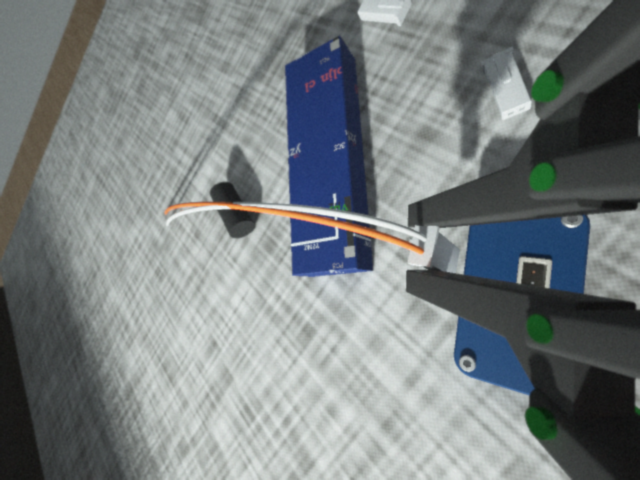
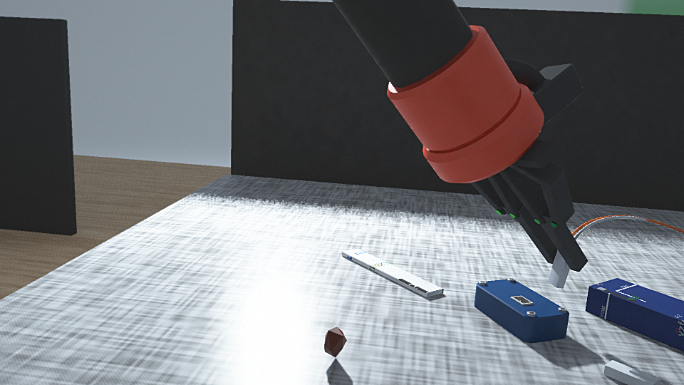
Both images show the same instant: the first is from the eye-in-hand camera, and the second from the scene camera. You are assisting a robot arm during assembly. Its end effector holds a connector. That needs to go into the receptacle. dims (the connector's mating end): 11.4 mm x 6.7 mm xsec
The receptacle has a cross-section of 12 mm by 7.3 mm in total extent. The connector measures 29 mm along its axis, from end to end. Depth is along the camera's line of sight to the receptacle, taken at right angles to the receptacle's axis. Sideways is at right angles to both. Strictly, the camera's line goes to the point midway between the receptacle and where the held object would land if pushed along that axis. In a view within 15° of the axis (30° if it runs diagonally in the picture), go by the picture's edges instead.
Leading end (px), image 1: (448, 262)
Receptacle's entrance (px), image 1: (533, 277)
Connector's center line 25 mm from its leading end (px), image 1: (426, 247)
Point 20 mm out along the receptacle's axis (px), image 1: (538, 275)
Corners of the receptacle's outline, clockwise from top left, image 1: (523, 259), (547, 262), (544, 295), (519, 291)
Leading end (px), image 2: (555, 284)
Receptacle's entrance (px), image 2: (522, 299)
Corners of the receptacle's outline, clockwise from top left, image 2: (512, 297), (520, 296), (531, 302), (523, 303)
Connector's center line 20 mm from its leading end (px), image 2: (563, 260)
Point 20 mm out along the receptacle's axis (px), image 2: (525, 274)
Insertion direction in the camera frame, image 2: [-0.05, 0.97, 0.22]
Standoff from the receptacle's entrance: 9.8 mm
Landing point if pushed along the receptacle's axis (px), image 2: (553, 296)
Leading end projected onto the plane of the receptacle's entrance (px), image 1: (452, 263)
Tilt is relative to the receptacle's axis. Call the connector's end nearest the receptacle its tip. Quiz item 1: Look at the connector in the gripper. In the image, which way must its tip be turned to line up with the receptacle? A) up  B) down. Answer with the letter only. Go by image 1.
A
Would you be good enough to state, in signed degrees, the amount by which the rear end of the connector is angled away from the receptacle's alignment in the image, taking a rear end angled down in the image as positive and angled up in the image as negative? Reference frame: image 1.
-7°
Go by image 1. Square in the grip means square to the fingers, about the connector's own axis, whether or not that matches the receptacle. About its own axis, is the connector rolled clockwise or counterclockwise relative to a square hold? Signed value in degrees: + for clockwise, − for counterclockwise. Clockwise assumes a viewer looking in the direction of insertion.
6
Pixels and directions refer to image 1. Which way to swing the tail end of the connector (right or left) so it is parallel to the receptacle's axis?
Right
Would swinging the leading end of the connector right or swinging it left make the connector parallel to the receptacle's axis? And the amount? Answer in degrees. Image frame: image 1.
Left, 6 deg
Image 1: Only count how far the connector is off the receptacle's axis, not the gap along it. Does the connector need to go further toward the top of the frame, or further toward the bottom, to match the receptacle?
Further toward the bottom
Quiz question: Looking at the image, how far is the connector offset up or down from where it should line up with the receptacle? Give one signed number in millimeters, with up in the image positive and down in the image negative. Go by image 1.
+6.1 mm
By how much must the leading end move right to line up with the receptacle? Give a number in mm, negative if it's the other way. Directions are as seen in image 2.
-21.6
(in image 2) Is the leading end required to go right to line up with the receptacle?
No
